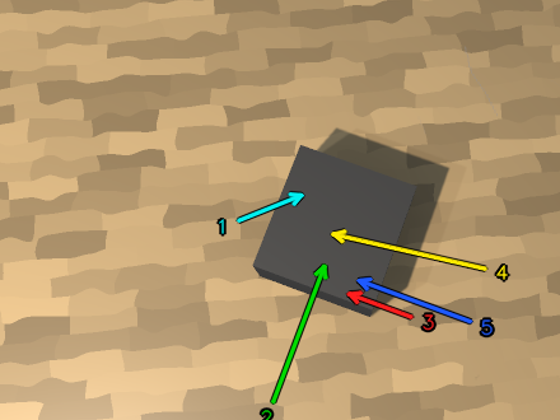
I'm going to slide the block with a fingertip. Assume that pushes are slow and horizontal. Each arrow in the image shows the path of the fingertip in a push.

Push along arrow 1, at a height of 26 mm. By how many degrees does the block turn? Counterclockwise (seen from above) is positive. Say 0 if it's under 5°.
-19
